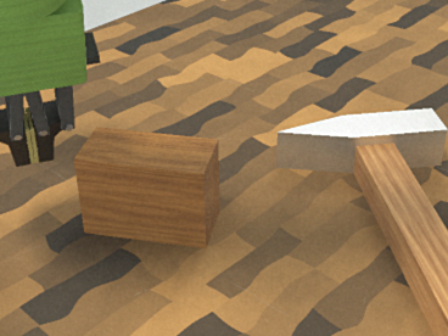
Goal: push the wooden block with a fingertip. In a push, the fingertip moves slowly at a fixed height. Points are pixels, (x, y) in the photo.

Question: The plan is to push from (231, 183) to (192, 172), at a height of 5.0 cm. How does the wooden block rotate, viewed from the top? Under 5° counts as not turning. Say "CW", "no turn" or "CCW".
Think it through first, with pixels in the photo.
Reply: In the photo, it goes mostly left.
The center of mass is at (150, 186). Projected to the push's height, it's at (148, 159).
The push's line passes through the center of mass.
Pushing left, through the center of mass, slides it with almost no turn.
Answer: no turn
